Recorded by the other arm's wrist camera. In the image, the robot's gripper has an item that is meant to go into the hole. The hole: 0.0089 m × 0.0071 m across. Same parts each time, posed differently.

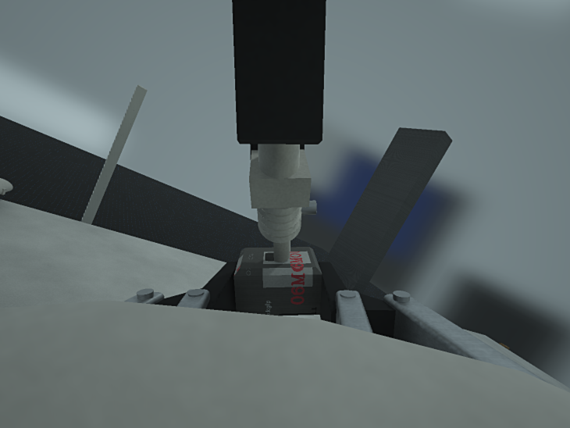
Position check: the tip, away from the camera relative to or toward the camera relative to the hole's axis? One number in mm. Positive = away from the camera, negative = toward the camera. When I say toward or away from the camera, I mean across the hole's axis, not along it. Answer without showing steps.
-2.4
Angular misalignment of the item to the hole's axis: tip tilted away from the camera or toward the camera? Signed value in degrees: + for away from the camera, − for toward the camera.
22
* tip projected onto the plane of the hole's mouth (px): [279, 258]

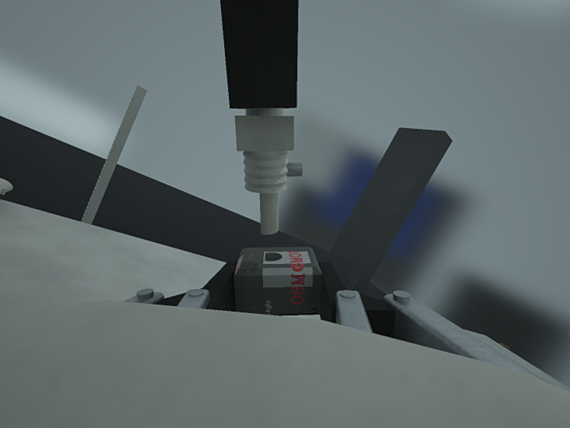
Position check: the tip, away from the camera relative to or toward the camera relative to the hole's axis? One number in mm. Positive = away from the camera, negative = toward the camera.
-4.5
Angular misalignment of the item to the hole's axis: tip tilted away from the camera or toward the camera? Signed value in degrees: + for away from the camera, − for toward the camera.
2
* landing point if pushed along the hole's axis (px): [268, 261]

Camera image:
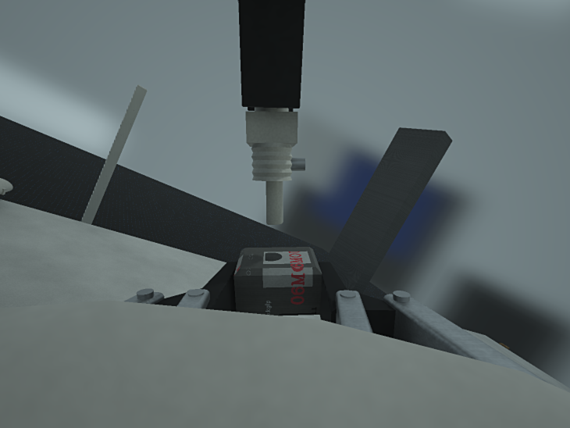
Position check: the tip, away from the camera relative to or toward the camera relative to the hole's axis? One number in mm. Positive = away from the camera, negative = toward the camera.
2.2
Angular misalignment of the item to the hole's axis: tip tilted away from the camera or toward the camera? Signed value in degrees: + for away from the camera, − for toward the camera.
-5
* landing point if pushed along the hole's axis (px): [272, 254]

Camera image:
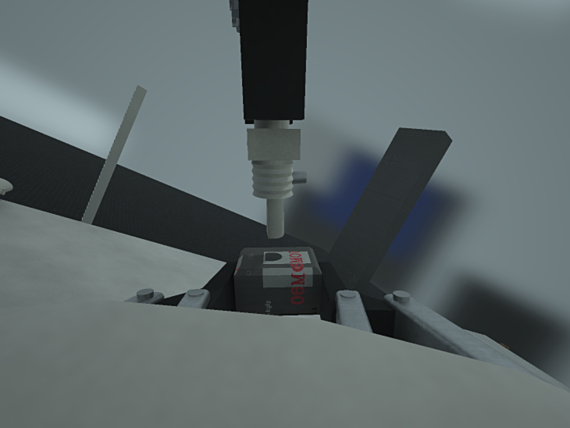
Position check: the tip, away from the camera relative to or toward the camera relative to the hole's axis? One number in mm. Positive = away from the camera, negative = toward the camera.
0.9
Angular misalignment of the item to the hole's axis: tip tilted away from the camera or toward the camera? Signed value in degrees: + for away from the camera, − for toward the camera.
0
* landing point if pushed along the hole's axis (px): [273, 255]

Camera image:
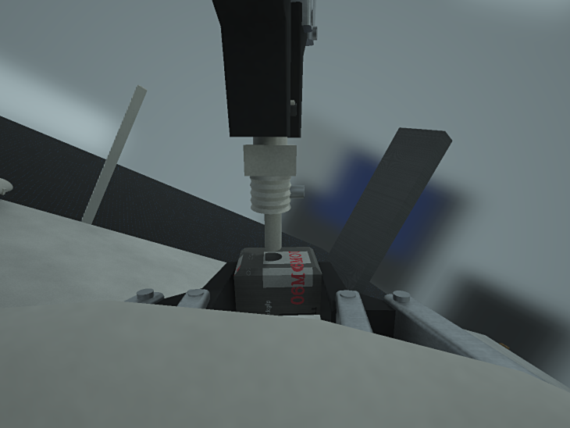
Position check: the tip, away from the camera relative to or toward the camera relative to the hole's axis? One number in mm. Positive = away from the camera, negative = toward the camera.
0.0
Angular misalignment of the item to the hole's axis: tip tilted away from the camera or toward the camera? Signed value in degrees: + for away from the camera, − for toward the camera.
0
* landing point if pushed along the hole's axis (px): [271, 256]

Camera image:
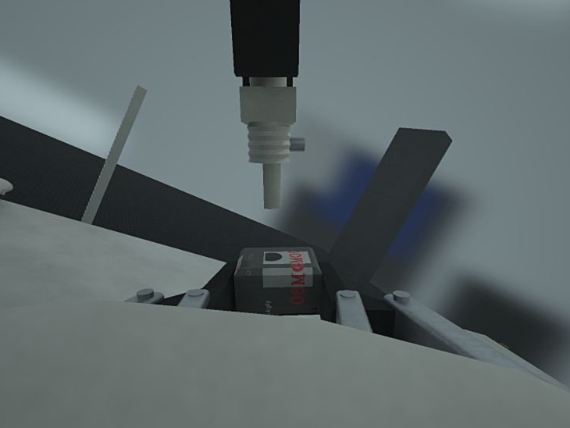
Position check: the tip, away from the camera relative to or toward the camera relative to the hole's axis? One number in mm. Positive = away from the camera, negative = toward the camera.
0.0
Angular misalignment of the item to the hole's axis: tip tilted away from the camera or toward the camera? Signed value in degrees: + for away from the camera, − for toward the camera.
0
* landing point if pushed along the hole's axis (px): [271, 256]

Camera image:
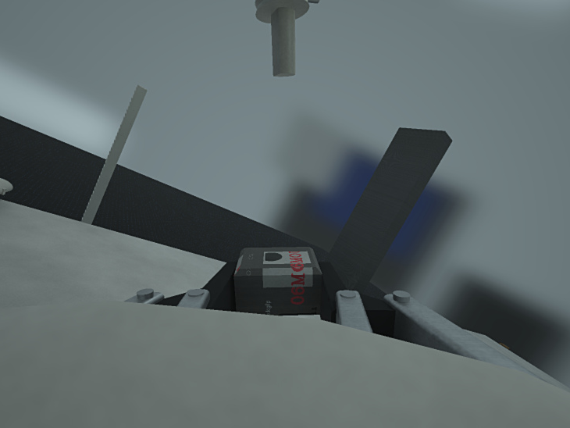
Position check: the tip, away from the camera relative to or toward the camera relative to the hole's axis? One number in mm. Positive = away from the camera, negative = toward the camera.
0.2
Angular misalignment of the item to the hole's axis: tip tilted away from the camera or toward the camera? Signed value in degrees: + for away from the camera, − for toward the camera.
4
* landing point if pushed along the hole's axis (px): [283, 256]
